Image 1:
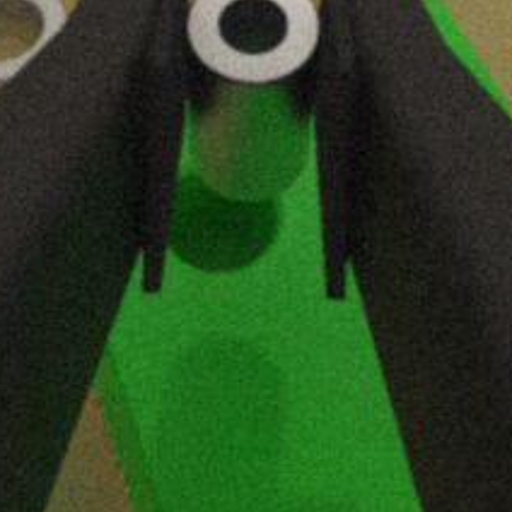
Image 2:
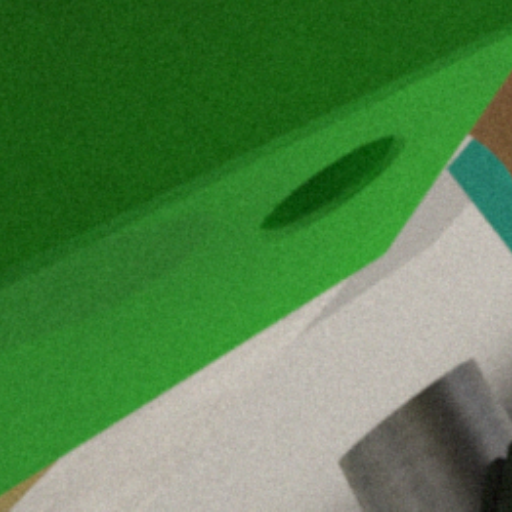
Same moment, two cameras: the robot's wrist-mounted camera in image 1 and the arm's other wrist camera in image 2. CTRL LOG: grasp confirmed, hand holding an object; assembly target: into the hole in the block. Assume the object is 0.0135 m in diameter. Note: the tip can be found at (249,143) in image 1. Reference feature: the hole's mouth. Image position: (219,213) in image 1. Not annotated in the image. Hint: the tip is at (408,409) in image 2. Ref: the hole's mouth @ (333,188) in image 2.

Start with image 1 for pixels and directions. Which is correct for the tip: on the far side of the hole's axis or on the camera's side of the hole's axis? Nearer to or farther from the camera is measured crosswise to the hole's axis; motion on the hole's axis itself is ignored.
Camera's side

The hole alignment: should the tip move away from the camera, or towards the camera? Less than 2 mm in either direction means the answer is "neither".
Away

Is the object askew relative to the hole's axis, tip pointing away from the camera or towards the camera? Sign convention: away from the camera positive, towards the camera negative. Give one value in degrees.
2.3

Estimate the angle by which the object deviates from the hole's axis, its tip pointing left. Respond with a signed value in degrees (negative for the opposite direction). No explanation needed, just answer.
0.0
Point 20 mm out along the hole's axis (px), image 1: (220,123)
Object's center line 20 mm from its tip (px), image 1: (252,42)
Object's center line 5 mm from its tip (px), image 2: (438,463)
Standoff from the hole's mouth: 20.1 mm
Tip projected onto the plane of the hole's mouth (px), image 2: (295,215)
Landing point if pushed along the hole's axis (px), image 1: (245,233)

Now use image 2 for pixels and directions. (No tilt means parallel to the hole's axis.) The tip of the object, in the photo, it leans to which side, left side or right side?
right
